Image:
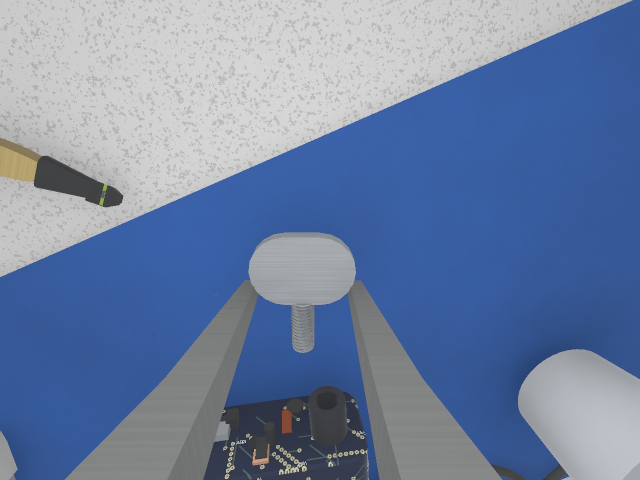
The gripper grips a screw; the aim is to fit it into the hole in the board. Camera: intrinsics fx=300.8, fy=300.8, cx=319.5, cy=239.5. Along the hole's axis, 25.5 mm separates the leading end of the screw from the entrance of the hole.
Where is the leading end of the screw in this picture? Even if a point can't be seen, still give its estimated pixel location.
[303, 345]
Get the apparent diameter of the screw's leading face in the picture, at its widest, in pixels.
22 px
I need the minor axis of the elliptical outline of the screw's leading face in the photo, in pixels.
15 px
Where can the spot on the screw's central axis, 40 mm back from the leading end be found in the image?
[302, 240]
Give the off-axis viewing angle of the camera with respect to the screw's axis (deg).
50.3 degrees
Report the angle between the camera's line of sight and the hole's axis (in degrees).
44.6 degrees
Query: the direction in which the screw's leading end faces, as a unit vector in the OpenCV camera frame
[-0.01, 0.94, 0.35]
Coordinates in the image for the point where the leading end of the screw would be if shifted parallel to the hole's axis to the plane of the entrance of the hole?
[309, 402]
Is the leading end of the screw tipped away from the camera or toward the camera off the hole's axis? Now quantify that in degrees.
away, 3.3 degrees
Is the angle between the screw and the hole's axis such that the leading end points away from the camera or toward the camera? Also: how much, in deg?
away, 3.3 degrees
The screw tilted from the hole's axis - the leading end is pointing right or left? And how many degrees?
left, 4.3 degrees
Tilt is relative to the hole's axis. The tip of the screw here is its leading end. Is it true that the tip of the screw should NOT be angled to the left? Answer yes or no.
yes
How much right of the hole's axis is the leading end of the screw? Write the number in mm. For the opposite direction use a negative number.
-6.8
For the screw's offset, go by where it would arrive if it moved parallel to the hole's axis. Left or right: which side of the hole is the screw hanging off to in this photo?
left
